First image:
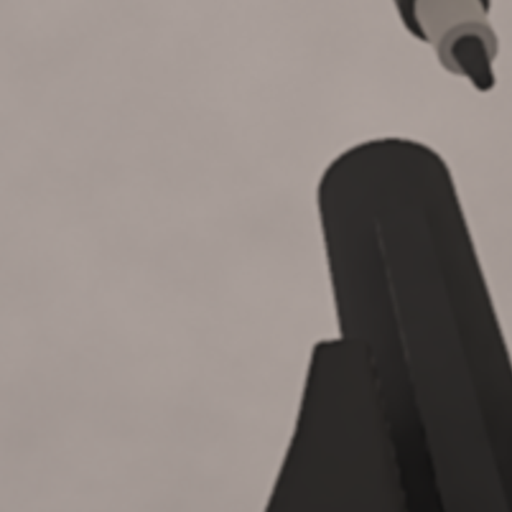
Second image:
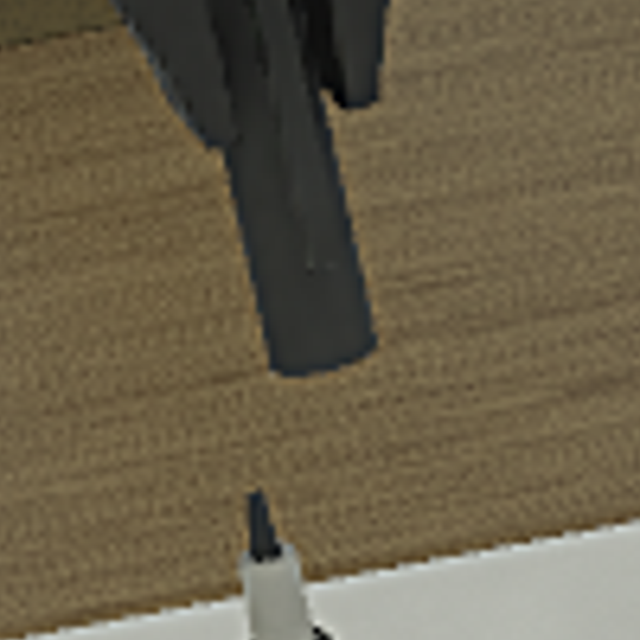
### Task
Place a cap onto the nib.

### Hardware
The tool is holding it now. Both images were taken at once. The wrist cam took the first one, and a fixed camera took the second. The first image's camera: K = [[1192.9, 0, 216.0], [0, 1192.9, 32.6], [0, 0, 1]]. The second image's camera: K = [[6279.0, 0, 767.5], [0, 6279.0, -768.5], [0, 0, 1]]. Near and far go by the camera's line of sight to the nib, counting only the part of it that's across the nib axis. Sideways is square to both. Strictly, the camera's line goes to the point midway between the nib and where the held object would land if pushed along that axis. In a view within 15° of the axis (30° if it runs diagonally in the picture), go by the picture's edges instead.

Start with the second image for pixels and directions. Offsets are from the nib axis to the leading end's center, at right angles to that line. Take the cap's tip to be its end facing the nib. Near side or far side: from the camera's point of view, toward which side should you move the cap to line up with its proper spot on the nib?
Near side
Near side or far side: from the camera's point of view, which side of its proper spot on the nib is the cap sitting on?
Far side
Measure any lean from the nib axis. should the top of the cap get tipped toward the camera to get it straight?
yes
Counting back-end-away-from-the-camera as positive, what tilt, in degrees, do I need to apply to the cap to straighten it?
-6 degrees
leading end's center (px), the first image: [384, 190]
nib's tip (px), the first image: [484, 82]
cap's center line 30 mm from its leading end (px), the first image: [453, 473]
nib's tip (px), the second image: [254, 495]
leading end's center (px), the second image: [324, 358]
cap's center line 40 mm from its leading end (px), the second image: [246, 7]
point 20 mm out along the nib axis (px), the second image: [219, 324]
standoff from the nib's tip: 11.1 mm
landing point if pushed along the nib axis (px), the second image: [343, 451]
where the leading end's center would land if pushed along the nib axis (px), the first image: [365, 126]
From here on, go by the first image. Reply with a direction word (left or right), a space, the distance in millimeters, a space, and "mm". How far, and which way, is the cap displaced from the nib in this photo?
left 12.2 mm
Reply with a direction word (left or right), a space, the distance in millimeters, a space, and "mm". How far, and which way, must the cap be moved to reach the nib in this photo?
right 12.2 mm
